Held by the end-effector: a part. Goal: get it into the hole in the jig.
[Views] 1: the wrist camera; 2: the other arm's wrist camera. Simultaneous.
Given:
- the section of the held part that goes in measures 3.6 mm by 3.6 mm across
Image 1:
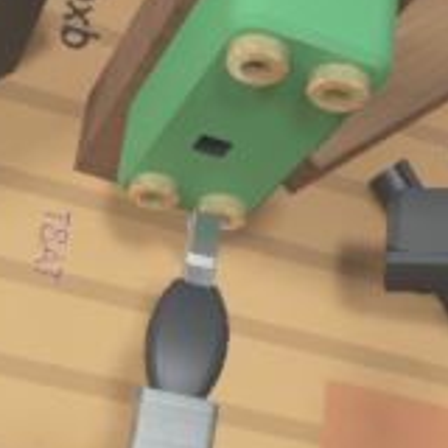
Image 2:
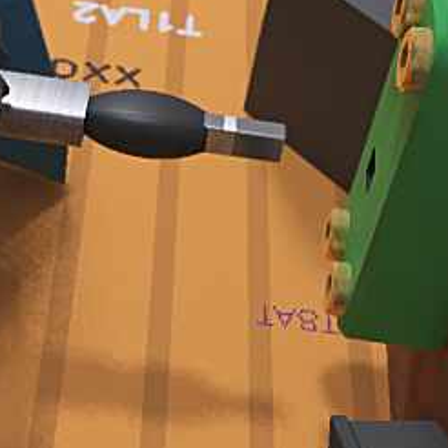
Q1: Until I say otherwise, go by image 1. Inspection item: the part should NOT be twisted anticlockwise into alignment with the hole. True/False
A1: True

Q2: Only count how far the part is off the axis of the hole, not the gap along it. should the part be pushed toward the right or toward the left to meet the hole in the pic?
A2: toward the left

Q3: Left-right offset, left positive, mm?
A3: -1 mm

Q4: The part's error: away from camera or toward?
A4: Toward the camera.

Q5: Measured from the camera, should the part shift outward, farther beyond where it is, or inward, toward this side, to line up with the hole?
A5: Outward
